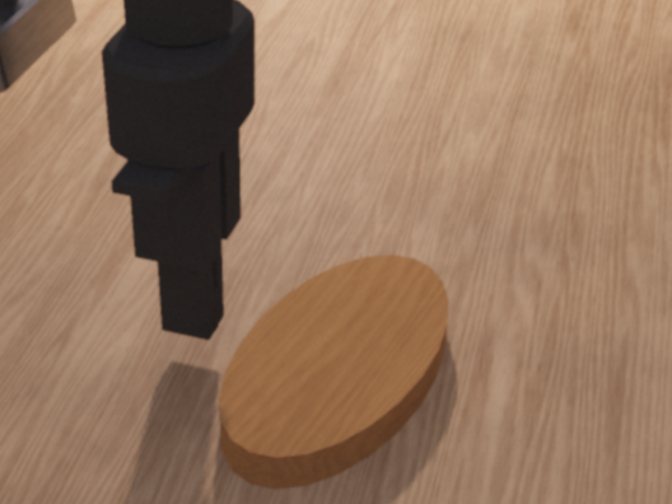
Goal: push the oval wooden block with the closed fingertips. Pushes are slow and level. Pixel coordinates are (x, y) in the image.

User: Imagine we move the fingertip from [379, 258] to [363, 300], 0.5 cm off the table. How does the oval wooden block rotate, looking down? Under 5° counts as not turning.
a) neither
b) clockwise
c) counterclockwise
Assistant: a

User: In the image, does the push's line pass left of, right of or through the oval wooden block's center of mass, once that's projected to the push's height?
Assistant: Through it

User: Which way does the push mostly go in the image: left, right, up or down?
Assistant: down
